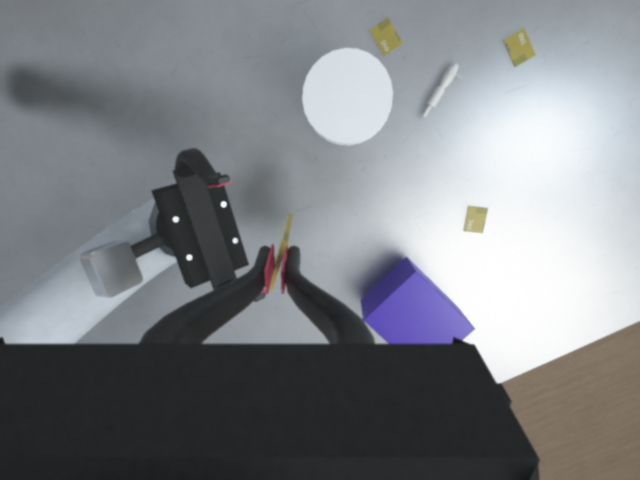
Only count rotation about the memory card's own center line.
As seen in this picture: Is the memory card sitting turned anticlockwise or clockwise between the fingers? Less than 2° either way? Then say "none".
clockwise
